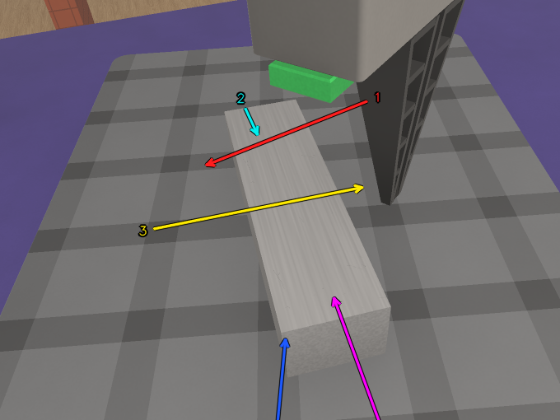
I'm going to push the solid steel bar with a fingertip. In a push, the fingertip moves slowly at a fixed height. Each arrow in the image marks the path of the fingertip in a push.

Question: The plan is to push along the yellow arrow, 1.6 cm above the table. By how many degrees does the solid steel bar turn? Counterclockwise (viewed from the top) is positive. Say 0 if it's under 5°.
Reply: -43
